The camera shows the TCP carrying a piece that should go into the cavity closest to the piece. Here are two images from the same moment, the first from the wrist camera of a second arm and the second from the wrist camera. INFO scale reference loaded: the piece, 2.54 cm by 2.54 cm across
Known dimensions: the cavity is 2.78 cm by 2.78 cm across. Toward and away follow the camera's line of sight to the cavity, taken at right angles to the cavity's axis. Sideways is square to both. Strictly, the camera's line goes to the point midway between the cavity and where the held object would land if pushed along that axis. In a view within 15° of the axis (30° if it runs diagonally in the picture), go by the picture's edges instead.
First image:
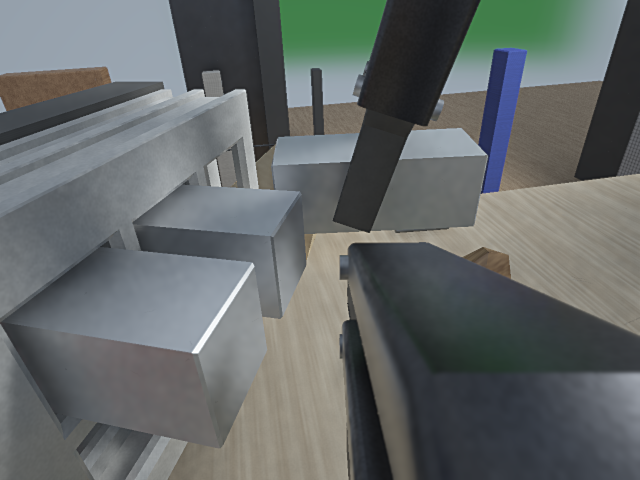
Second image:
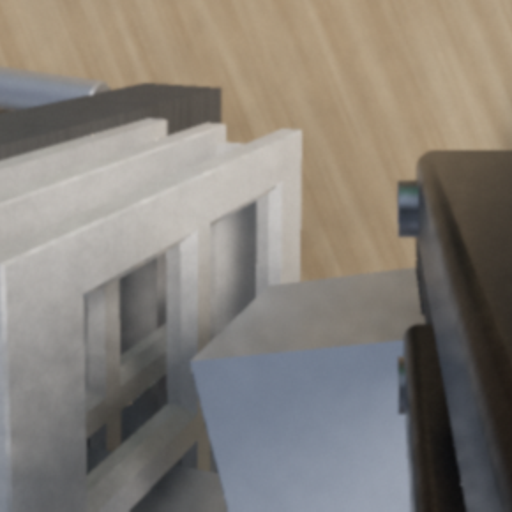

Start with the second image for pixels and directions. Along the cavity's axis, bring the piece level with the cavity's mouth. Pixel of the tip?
(131, 385)
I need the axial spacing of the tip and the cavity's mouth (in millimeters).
19 mm
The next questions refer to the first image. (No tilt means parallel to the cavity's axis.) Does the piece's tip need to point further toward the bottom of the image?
No
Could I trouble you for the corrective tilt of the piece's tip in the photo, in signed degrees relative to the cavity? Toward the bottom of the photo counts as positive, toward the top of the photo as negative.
-6°
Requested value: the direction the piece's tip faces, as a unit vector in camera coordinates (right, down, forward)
[-1.00, 0.05, 0.01]
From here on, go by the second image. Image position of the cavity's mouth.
(147, 361)
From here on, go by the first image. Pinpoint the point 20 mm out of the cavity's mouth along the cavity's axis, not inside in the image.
(283, 195)
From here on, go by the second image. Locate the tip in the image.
(251, 406)
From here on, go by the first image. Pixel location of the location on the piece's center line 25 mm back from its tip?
(350, 181)
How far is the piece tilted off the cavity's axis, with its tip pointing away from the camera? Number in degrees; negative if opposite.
-13
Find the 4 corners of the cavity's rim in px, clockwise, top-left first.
(207, 169), (241, 143), (251, 209), (222, 243)
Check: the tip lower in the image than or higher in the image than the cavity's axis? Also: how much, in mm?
higher, 3 mm
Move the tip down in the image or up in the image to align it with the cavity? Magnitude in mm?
down, 3 mm
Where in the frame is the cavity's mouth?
(232, 191)
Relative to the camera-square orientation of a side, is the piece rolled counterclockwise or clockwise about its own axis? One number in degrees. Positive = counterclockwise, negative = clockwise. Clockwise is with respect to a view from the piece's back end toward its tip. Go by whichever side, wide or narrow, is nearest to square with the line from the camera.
26
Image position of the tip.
(278, 185)
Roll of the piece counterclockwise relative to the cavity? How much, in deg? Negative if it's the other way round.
3
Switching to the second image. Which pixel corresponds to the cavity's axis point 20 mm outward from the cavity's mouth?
(272, 382)
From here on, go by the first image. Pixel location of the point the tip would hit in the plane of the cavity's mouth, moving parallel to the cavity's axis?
(228, 182)
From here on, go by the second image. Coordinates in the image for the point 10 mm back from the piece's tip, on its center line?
(318, 401)
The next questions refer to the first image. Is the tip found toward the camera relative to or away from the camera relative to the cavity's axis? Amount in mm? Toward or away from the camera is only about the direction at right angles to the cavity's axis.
toward, 3 mm
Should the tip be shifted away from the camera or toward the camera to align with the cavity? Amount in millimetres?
away, 3 mm
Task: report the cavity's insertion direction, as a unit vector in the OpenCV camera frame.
[-0.97, -0.08, 0.22]
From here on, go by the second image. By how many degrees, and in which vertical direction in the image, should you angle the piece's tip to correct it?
12° up
